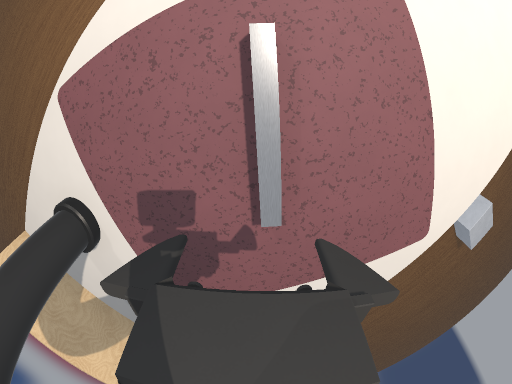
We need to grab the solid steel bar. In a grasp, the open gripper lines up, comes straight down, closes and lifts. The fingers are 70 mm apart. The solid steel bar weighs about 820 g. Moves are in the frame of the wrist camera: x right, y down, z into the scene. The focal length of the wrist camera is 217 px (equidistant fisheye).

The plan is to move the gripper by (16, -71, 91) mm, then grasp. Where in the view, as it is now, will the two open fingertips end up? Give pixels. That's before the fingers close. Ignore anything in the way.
(233, 144) and (306, 147)

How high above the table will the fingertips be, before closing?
8 mm

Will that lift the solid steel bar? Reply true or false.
true
